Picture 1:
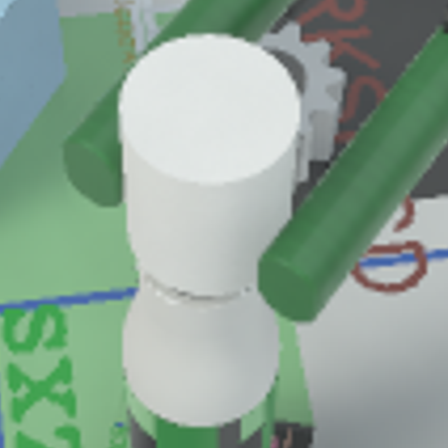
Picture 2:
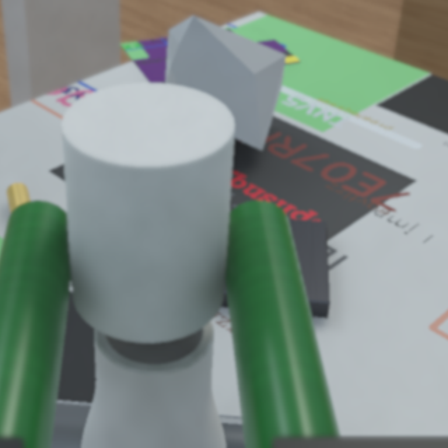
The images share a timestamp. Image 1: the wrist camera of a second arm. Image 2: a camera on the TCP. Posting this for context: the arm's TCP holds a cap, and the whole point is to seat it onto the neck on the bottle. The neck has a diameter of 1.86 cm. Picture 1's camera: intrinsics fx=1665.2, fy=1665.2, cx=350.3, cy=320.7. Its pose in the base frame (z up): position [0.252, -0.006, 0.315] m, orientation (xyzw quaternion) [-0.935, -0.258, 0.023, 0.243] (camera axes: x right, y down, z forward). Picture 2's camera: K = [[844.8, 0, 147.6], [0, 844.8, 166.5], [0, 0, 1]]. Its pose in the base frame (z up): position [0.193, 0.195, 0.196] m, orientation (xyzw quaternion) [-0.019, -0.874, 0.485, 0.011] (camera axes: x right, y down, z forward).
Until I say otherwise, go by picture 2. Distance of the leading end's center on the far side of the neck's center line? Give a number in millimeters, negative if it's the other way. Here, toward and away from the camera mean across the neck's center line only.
-0.2
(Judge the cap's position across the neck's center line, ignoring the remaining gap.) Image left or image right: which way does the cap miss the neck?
Image left
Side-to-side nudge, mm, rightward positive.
1.0 mm
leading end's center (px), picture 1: (208, 226)
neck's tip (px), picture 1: (201, 252)
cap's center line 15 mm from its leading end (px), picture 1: (209, 168)
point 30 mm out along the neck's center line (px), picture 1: (202, 135)
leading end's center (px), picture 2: (148, 290)
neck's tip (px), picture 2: (154, 328)
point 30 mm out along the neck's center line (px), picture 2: (155, 164)
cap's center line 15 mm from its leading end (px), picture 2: (148, 208)
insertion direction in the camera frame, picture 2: [0.00, 0.85, 0.53]
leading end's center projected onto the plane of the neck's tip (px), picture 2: (148, 329)
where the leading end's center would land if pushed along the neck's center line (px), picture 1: (208, 254)
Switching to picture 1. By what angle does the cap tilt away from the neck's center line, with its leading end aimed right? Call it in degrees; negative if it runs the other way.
0
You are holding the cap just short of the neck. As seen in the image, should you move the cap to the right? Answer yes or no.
No
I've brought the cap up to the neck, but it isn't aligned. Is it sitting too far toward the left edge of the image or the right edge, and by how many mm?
The right edge, 0.9 mm
